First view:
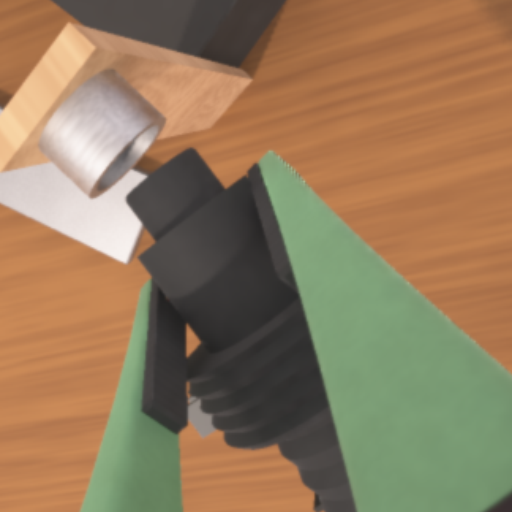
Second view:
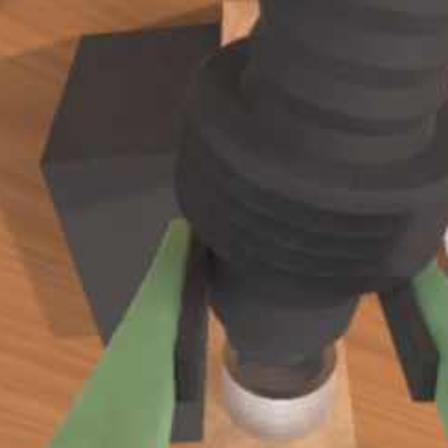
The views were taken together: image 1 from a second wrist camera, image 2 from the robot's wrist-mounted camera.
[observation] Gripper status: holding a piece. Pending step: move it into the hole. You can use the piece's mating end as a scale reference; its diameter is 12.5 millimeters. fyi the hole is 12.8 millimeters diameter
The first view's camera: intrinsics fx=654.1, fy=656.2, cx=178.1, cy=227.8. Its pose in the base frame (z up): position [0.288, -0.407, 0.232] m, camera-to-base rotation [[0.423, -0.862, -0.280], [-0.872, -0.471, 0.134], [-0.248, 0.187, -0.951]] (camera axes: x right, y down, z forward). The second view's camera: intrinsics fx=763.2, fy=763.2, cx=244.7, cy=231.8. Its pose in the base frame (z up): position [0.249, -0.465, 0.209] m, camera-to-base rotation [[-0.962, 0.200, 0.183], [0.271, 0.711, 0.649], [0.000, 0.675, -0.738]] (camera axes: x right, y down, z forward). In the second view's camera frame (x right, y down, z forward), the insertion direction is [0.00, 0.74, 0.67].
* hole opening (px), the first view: (128, 158)
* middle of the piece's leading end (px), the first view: (158, 173)
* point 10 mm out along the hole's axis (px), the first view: (178, 206)
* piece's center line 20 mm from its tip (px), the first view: (243, 285)
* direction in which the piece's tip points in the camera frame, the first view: [-0.60, -0.80, 0.01]
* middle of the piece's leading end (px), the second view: (268, 331)
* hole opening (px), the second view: (279, 352)
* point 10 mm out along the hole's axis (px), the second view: (282, 303)
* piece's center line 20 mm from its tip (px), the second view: (301, 222)
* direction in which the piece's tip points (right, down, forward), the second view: [-0.17, 0.72, 0.67]
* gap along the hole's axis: 4.7 mm
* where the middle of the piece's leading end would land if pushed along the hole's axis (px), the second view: (268, 353)
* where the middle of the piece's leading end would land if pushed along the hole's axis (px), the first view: (134, 150)
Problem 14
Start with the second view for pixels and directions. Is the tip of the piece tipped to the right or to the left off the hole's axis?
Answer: left
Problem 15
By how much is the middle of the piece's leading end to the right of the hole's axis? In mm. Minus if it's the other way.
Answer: -1.6
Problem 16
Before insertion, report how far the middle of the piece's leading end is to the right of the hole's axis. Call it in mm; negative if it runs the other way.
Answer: -1.6
